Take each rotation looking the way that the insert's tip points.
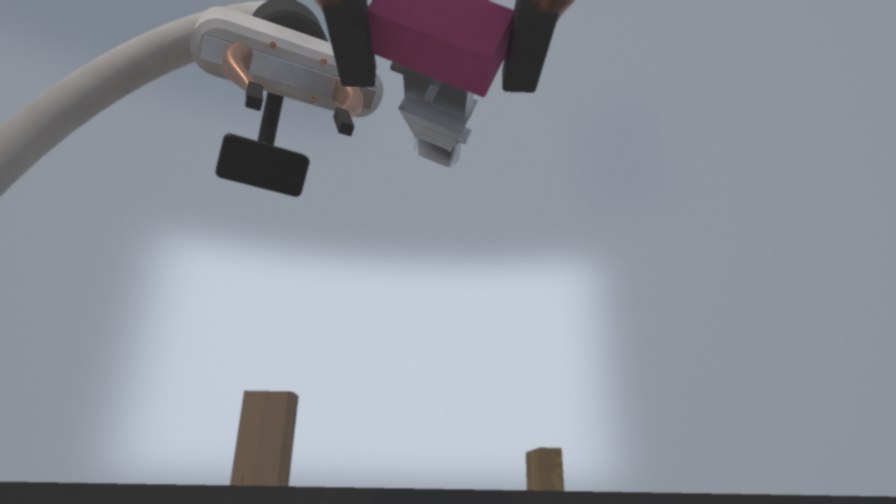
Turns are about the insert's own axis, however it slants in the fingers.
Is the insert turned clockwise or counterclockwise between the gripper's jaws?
Clockwise
